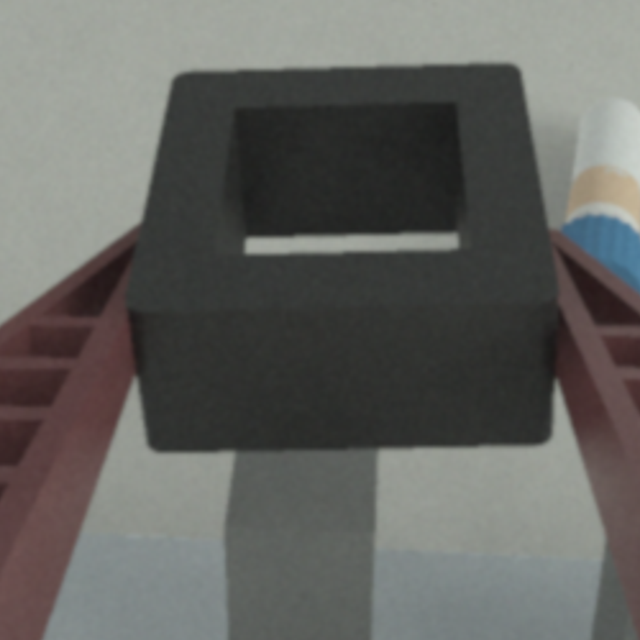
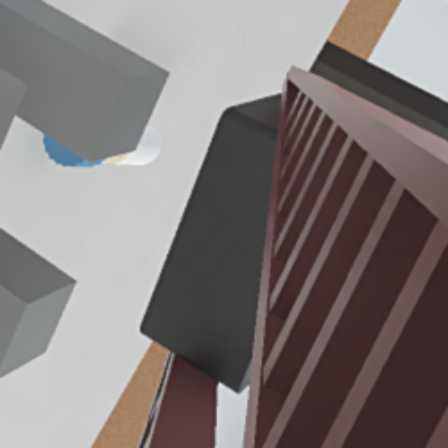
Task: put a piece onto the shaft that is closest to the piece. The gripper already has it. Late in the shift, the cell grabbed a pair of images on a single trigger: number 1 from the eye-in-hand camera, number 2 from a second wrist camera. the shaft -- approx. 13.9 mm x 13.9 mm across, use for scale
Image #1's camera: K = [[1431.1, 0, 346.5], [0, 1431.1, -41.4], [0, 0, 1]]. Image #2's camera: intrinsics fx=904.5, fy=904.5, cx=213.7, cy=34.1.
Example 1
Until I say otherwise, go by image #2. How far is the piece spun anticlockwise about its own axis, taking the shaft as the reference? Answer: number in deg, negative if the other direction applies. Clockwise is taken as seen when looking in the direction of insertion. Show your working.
Across its leading end, its midline runs from (190, 298) to (270, 94)
Matched to the shaft, that would run from (188, 299) to (271, 94)
So it's rolled about 2° anticlockwise
=> 2
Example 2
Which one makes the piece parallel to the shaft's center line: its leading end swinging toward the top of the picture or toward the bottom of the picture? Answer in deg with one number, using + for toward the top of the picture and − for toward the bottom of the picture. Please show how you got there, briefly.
Leading end at (229, 198)
10 mm back along its center line: (289, 231)
If it were straight, that would be at (287, 234)
The difference has a component of 3.6 px toward the top of the picture
At about 7.15 px/mm, that's 3.6 / 7.15 = 0.5 mm
Its rear end leans asin(0.5 / 10) = 3° that way, so its leading end points toward the bottom of the picture
=> 3
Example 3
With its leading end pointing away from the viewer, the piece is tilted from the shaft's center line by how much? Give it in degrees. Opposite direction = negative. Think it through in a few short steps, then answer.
Leading end at (229, 198)
10 mm back along its center line: (289, 231)
If it were straight, that would be at (287, 234)
The difference has a component of 0.3 px toward the viewer
At about 1.32 px/mm, that's 0.3 / 1.32 = 0.2 mm
Its rear end leans asin(0.2 / 10) = 1° that way, so its leading end points away from the viewer
=> 1
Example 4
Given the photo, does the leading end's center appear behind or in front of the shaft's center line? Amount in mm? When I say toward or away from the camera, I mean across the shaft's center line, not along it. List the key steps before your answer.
Image #2: leading end at (229, 198), shaft at (131, 115)
Image #1: leading end at (350, 309), shaft at (305, 470)
Let g be the gap along the axis, d the offset away from image #2's camera, and s the offset downward in image #2
s ≈ 3.0 mm
In image #2 it looks 18.3 mm out along the axis: 0.92 g + 0.39 d = 18.3
In image #1 it looks 13.8 mm out along the axis: 0.67 g + 0.69 d - 0.29 s = 13.8
Solving: g = 18.5 mm, d = 3.3 mm
=> 3.3 mm behind
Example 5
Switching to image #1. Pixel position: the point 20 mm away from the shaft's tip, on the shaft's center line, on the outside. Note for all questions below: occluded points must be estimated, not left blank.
(305, 312)
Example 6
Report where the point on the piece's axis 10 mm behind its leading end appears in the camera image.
(346, 222)
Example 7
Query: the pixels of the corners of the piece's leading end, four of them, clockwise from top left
(188, 198), (517, 190), (555, 448), (143, 456)
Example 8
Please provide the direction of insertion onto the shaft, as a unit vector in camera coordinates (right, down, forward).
[-0.01, 0.88, 0.48]
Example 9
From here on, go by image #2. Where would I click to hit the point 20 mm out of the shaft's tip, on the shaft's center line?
(243, 182)
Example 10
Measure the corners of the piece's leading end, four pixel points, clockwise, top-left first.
(222, 106), (307, 84), (233, 267), (135, 335)
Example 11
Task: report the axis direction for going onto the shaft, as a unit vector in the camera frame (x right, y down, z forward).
[-0.83, -0.44, 0.35]
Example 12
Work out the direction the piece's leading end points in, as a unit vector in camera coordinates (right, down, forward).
[-0.84, -0.39, 0.37]
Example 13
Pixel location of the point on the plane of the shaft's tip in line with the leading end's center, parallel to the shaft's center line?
(128, 137)
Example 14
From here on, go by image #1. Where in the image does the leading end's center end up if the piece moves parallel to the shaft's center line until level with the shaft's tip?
(347, 453)
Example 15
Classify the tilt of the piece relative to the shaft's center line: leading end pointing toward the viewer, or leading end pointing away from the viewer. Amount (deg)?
0°
